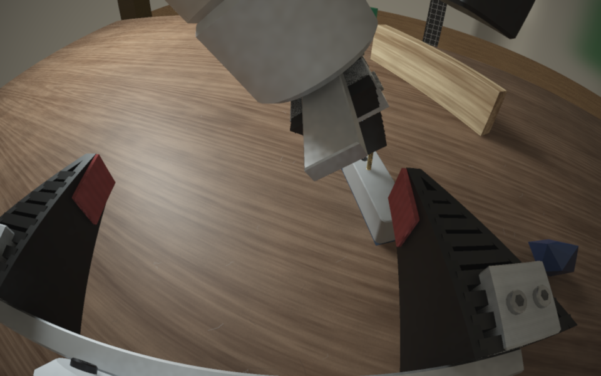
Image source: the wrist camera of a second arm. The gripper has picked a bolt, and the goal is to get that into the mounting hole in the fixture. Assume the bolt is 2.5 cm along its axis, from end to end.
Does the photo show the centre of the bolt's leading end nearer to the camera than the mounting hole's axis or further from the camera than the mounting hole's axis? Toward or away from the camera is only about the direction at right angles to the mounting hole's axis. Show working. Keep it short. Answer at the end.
Tip at [368, 168], mounting hole at [364, 158]
Gap along the axis ≈ 0.2 mm
Pushed straight in, it lands at [368, 169]
Its miss has a component of 9.6 px nearer to the camera
Scale that way ≈ 1.09 px/mm
Offset = 9.6 / 1.09 = 8.8 mm
Final answer: nearer
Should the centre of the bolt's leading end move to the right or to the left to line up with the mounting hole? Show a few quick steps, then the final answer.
Tip at [368, 168], mounting hole at [364, 158]
Gap along the axis ≈ 0.2 mm
Pushed straight in, it lands at [368, 169]
Its miss has a component of 5.9 px to the right
Scale that way ≈ 1.63 px/mm
Offset = 5.9 / 1.63 = 3.6 mm
Final answer: left
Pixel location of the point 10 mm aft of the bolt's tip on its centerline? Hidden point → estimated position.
[370, 155]
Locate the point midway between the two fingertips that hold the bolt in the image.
[372, 141]
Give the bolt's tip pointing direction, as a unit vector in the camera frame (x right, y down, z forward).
[0.05, 0.72, 0.70]
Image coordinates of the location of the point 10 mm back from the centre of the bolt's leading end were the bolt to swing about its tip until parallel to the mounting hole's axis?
[370, 156]
